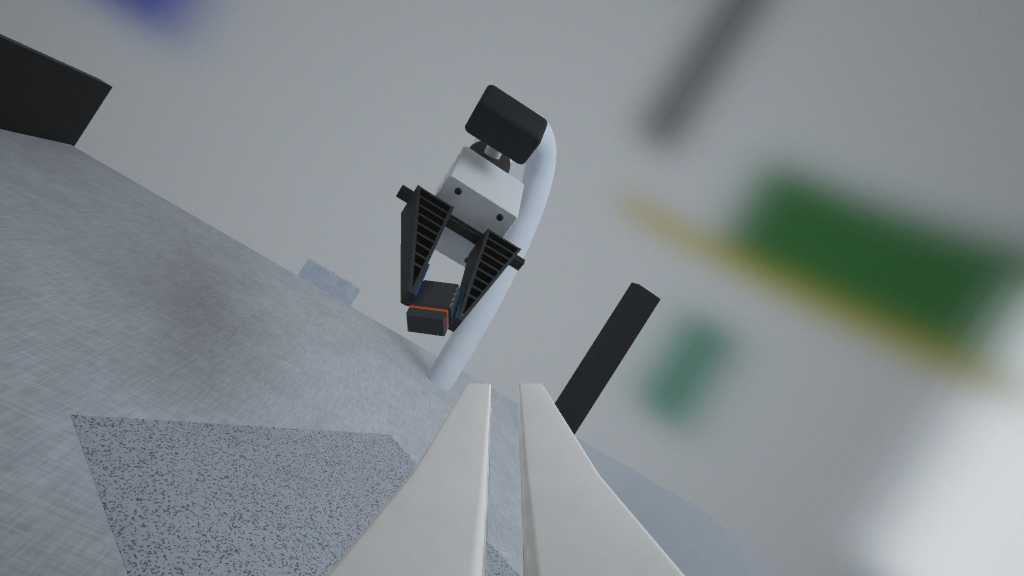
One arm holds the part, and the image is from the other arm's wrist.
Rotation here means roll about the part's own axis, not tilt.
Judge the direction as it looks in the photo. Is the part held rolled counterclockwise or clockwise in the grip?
Counterclockwise
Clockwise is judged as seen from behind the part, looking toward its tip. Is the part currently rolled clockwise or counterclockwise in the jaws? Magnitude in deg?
Clockwise, 30°
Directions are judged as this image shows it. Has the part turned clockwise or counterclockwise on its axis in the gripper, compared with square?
Counterclockwise
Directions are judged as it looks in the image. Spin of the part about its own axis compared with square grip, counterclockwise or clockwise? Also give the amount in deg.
Counterclockwise, 30°
